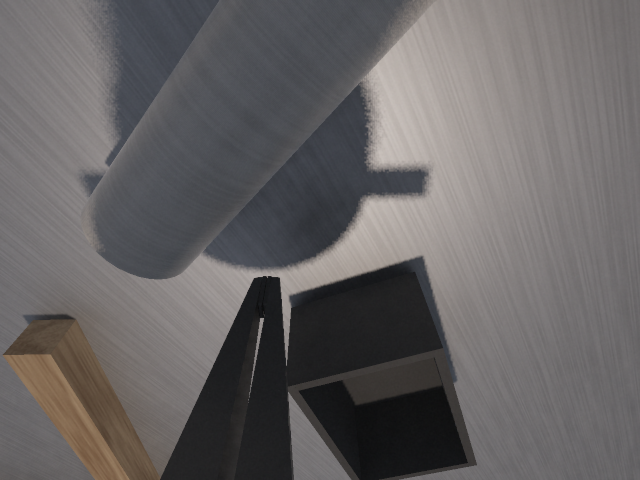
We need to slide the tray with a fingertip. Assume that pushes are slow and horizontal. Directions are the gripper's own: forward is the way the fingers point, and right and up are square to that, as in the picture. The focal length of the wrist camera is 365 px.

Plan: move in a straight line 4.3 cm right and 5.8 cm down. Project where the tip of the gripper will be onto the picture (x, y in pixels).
(367, 372)

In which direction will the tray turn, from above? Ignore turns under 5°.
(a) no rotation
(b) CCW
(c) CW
a
